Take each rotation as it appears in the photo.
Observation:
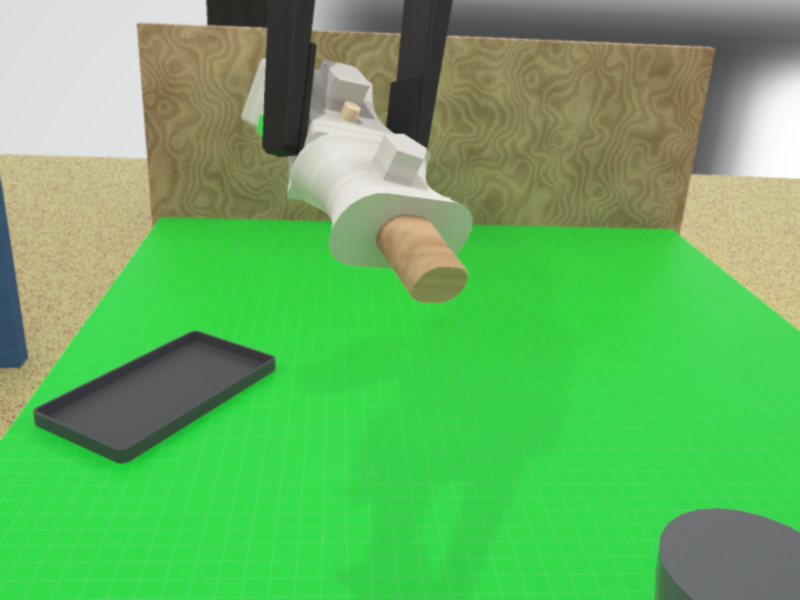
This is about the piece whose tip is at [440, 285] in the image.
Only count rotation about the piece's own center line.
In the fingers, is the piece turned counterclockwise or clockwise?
counterclockwise
